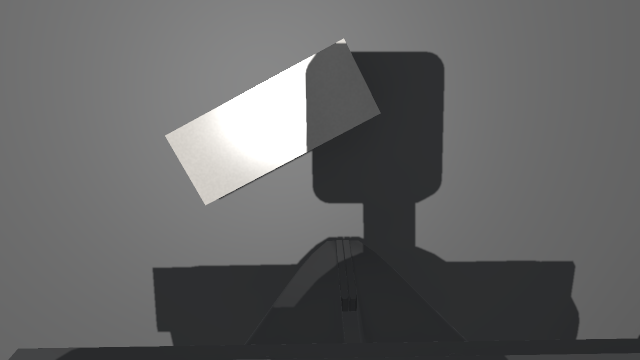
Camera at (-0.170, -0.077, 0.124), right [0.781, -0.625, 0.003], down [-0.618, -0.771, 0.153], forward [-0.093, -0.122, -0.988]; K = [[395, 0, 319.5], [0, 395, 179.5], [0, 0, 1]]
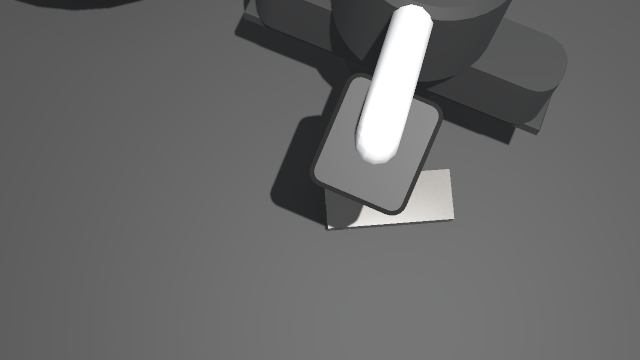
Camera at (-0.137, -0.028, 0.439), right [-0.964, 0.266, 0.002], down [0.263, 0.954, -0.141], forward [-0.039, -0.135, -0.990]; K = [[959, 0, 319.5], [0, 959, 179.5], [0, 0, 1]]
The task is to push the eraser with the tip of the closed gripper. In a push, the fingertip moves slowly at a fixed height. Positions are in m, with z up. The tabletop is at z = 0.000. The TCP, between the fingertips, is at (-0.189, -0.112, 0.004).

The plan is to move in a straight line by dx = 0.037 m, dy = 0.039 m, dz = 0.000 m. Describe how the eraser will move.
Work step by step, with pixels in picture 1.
The push goes from (342, 245) to (359, 70).
In picture 1, it goes mostly up.
The center of mass is at (274, 124).
The push's line passes right of the center of mass.
Pushing up, right of the center of mass, turns it counterclockwise.
Answer: It slides, and turns counterclockwise by about 30° (seen from above).

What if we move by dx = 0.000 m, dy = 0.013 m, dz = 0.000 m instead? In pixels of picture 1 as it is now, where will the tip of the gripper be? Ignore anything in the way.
(317, 215)
